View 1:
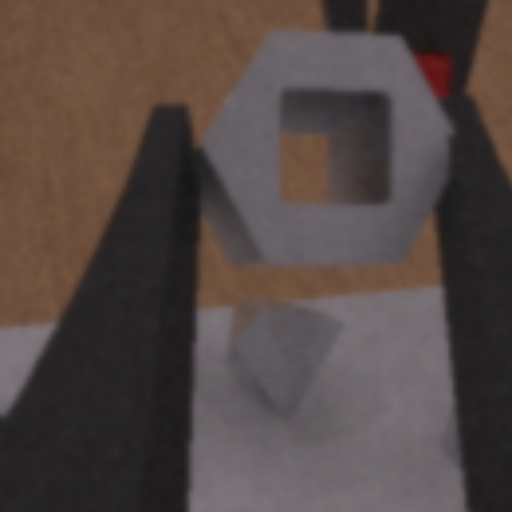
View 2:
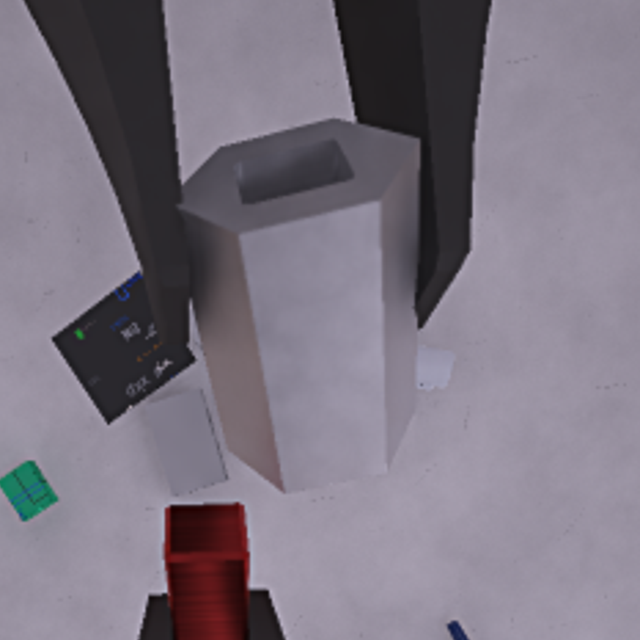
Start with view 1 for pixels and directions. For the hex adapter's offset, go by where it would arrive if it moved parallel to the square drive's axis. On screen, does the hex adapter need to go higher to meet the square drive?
Yes
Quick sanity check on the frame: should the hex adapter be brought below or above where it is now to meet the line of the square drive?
Above
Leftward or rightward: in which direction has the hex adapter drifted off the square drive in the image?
Leftward
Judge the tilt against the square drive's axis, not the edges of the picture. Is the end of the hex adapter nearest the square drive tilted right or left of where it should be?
left
